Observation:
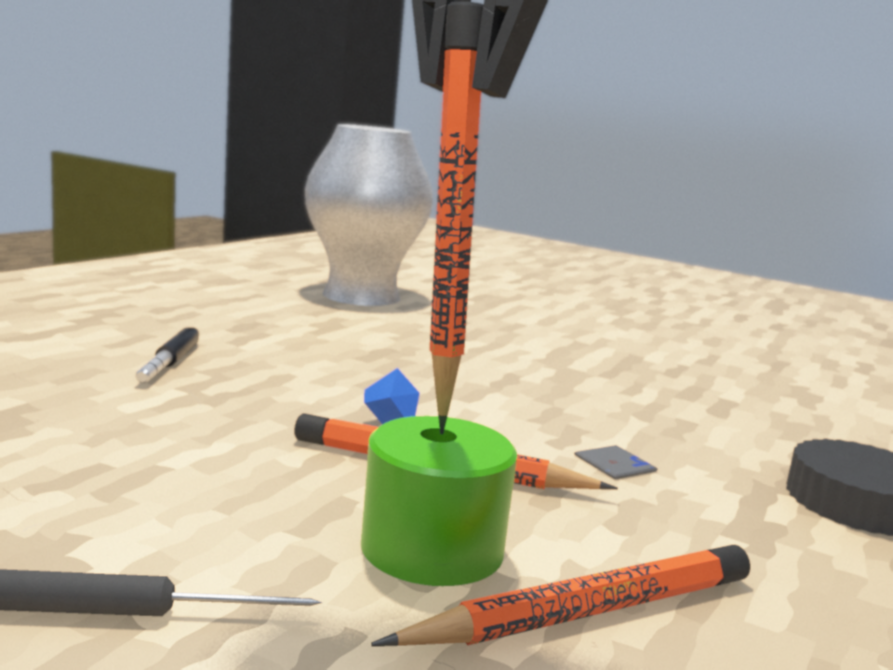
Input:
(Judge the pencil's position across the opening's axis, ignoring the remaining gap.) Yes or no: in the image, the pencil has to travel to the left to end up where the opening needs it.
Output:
Yes

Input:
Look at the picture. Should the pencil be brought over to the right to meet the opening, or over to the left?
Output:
left

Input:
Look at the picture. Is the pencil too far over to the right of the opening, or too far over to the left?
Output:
right

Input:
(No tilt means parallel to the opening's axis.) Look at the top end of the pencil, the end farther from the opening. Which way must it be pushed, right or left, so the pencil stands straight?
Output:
Right
